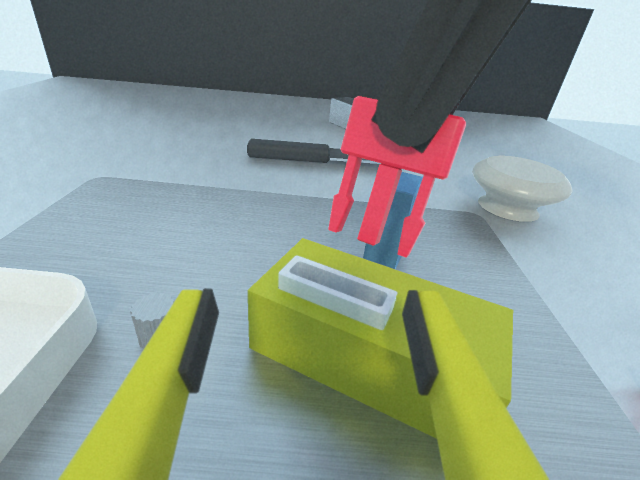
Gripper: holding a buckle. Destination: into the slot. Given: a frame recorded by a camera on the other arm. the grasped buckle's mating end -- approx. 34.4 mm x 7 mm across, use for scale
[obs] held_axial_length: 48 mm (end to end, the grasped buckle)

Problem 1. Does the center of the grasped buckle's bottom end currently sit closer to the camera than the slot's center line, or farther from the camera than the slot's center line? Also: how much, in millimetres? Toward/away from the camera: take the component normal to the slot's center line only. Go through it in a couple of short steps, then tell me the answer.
Leading end at (368, 241), slot at (337, 282)
Gap along the axis ≈ 9.4 mm
Pushed straight in, it lands at (364, 262)
Its miss has a component of 24.9 px farther from the camera
Scale that way ≈ 1.61 px/mm
Offset = 24.9 / 1.61 = 15.5 mm
Answer: Farther, 15.5 mm

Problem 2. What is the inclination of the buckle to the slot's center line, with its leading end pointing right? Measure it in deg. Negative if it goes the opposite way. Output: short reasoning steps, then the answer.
Leading end at (368, 241)
30 mm back along its center line: (392, 162)
If it were straight, that would be at (382, 165)
The difference has a component of 10.3 px right
At about 2.97 px/mm, that's 10.3 / 2.97 = 3.5 mm
Its tail end leans asin(3.5 / 30) = 7° that way, so its leading end points left
Answer: -7

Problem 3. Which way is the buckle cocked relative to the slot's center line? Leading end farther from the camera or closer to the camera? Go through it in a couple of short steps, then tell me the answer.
If it were straight, the buckle would be seen about 58° from end-on
It's seen about 78° from end-on
Its tail end leans 78 - 58 = 20° farther from the camera, so its leading end points closer to the camera
Answer: Closer
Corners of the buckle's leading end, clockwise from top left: (327, 229), (334, 228), (409, 254), (406, 257)
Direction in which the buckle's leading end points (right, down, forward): [-0.25, 0.93, 0.25]
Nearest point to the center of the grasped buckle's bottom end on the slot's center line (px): (340, 261)
